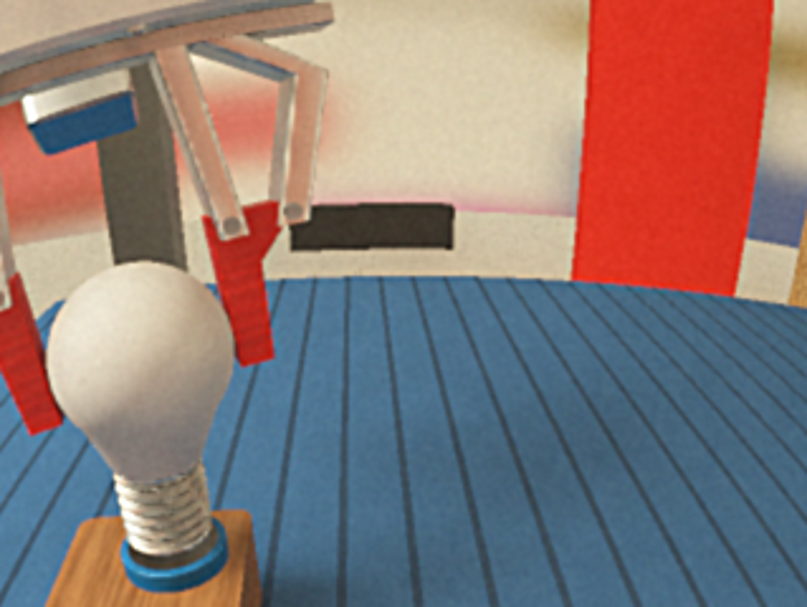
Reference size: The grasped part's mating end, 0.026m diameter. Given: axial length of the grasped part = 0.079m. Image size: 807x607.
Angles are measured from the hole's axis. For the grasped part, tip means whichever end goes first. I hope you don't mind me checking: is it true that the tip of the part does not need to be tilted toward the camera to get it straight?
No
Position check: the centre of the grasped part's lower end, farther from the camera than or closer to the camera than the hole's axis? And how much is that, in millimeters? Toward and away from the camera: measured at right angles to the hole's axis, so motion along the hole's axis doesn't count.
farther, 0.6 mm
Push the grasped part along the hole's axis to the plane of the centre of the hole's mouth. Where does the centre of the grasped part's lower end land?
x=172, y=539
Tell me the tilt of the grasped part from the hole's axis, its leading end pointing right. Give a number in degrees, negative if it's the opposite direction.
-1
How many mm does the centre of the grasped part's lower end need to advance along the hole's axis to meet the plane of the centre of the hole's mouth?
3.6 mm
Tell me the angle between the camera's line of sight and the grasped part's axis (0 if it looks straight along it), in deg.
54 deg
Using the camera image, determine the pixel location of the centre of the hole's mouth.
x=172, y=540
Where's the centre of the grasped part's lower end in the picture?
x=169, y=529
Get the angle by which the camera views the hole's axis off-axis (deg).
55 deg
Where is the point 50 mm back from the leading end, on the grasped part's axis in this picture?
x=143, y=375
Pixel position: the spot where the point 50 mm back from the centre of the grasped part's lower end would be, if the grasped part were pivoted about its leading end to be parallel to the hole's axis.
x=138, y=373
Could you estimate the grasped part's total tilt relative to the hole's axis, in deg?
2 deg
